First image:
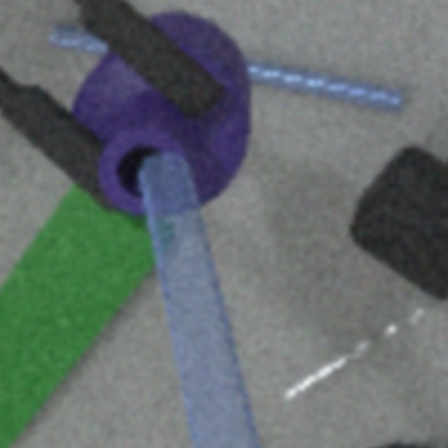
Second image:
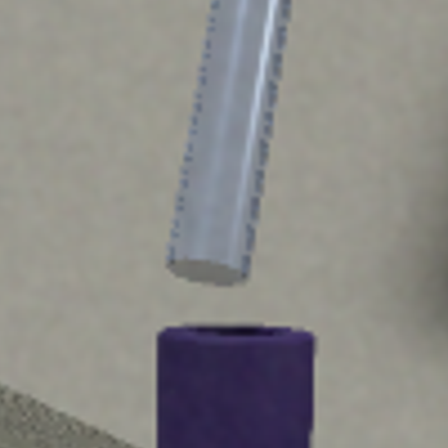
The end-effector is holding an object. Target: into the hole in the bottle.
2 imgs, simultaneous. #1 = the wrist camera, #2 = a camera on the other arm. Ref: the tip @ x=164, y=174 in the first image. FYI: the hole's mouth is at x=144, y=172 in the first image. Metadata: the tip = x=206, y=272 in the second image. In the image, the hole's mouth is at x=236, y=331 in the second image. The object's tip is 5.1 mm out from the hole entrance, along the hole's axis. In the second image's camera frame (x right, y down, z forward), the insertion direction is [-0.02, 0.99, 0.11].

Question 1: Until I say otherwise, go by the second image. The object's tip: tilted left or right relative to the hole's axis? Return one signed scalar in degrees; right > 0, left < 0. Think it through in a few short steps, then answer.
Tip at x=206, y=272
20 mm back along its center line: x=239, y=75
If it were straight, that would be at x=210, y=54
The difference has a component of 29.1 px right
At about 10.7 px/mm, that's 29.1 / 10.7 = 2.7 mm
Its back end leans asin(2.7 / 20) = 8° that way, so its tip points left
Answer: -8
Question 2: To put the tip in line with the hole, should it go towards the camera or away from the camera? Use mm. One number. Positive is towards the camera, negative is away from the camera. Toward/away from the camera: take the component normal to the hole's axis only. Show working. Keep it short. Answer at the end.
The second image: tip at x=206, y=272, hole at x=236, y=331
The first image: tip at x=164, y=174, hole at x=144, y=172
Let g be the gap along the axis, d the offset away from the second image's camera, and s the offset to the right in the second image
s ≈ -2.8 mm
In the second image it looks 5.3 mm out along the axis: 1.0 g + 0.09 d = 5.3
In the first image it looks 3.0 mm across the axis (right is positive): 0.94 d - 0.35 s = 3.0
Solving: g = 5.1 mm, d = 2.1 mm
Answer: 2.1
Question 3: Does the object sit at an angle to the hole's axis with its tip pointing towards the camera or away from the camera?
Towards
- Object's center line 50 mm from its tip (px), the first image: x=212, y=382
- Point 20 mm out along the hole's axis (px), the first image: x=134, y=202
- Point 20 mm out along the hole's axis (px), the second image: x=240, y=108
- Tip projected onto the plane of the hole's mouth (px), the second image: x=205, y=328
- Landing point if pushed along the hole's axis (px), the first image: x=166, y=166
